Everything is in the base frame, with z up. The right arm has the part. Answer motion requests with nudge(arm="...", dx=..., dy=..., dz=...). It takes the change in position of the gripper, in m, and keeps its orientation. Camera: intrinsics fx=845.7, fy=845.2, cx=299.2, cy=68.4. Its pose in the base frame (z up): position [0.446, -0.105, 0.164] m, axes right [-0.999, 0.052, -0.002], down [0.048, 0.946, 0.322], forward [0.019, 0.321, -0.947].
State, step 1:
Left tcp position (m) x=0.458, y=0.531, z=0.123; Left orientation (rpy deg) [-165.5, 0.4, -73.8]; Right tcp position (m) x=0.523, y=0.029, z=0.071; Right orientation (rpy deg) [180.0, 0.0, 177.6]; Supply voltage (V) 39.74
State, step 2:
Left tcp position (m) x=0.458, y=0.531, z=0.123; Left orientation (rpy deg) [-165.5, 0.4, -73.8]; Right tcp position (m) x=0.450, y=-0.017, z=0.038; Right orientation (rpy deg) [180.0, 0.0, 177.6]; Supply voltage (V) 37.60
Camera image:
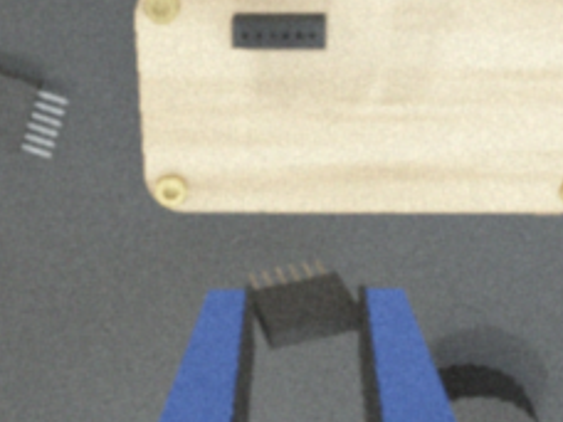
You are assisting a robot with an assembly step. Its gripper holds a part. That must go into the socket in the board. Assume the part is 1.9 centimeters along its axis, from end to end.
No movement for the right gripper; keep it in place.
nudge(arm="right", dx=0.000, dy=0.000, dz=0.000)
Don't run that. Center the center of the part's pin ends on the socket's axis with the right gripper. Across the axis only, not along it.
nudge(arm="right", dx=-0.001, dy=-0.040, dz=0.000)
